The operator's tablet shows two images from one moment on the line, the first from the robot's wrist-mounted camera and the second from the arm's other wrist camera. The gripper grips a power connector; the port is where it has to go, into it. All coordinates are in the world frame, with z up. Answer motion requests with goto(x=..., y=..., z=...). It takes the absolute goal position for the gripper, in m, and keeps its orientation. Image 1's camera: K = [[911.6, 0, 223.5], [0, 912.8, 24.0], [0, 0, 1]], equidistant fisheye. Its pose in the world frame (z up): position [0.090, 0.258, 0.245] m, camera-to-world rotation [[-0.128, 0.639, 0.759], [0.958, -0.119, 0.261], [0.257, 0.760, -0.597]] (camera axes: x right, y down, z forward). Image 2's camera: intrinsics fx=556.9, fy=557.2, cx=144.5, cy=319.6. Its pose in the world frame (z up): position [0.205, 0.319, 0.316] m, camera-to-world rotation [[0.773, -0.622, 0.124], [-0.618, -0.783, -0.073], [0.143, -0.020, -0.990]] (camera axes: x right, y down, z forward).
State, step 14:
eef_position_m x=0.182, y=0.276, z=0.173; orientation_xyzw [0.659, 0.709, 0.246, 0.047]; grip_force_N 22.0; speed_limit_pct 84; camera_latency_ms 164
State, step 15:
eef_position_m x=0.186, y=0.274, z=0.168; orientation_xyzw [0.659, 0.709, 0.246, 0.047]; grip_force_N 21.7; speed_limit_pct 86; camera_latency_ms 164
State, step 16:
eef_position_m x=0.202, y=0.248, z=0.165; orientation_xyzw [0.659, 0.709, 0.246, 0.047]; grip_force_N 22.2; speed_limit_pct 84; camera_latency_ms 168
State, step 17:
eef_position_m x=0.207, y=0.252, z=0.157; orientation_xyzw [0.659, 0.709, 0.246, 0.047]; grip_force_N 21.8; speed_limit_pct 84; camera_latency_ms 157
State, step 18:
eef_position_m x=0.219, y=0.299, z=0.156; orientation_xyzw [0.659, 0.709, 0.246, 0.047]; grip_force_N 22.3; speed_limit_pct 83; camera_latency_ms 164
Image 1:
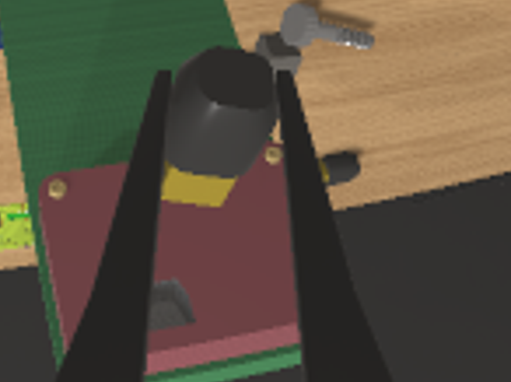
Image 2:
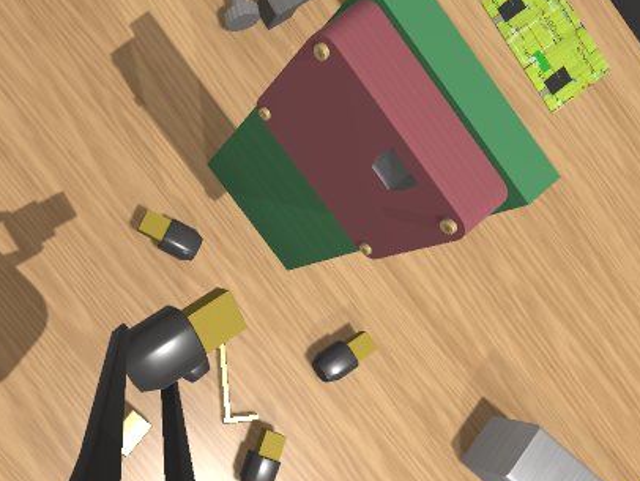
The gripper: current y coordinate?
0.299

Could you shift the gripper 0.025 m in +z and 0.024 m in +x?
goto(x=0.243, y=0.299, z=0.181)

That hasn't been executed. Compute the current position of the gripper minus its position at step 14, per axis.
x=0.037, y=0.023, z=-0.017
